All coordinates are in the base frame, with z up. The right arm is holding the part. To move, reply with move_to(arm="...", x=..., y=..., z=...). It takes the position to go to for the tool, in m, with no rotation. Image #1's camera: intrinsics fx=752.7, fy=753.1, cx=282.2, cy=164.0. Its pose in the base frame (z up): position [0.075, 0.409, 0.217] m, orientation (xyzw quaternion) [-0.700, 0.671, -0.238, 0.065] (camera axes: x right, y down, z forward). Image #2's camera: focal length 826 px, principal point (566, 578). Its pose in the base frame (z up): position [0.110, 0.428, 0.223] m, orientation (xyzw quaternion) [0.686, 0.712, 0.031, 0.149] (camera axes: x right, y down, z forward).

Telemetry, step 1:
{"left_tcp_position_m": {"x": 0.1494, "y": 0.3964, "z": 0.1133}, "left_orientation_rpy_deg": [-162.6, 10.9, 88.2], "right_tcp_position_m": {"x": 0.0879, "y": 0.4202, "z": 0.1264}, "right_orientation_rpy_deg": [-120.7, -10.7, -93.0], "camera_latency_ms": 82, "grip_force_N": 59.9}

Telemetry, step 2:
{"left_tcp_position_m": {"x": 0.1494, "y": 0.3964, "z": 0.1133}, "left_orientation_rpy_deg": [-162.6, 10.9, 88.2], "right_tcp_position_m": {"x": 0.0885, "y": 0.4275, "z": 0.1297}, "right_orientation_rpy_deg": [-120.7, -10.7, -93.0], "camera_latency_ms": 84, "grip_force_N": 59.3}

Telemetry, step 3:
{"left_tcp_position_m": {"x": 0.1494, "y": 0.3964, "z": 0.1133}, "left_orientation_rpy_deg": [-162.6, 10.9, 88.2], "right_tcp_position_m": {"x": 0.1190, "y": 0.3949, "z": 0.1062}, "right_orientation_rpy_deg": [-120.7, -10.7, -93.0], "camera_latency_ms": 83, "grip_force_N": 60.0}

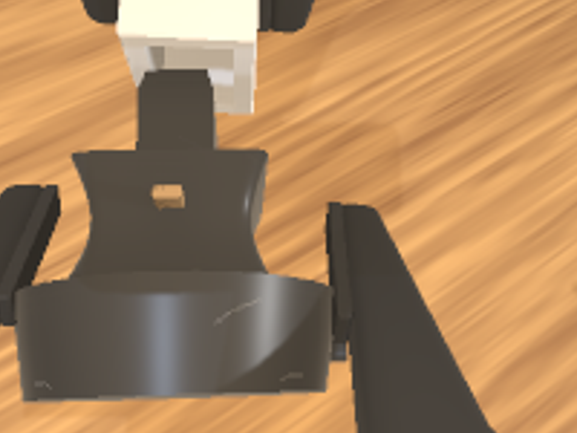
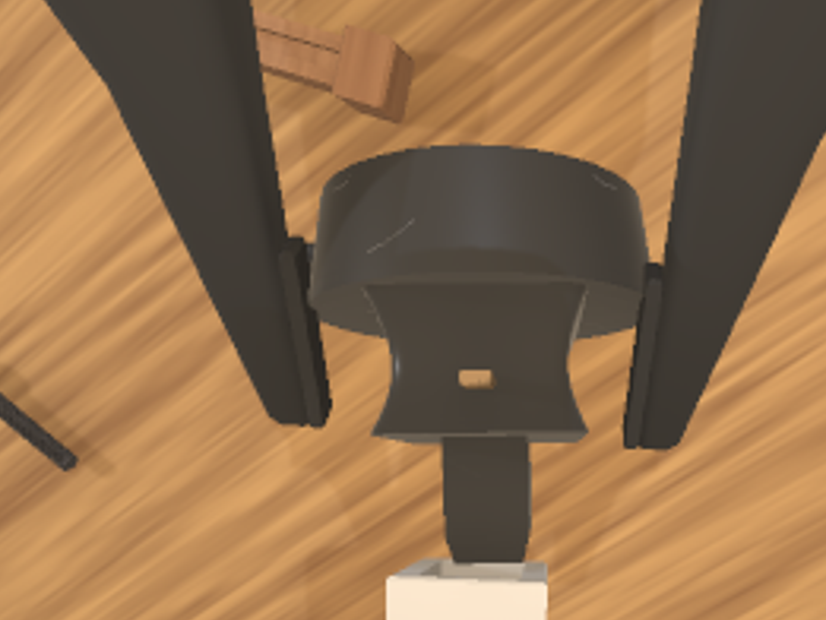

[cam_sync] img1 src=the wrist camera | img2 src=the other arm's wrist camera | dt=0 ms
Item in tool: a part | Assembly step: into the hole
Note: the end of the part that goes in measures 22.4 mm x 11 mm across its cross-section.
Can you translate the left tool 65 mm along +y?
move_to(arm="left", x=0.1494, y=0.4614, z=0.1133)

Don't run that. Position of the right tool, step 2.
{"x": 0.0885, "y": 0.4275, "z": 0.1297}
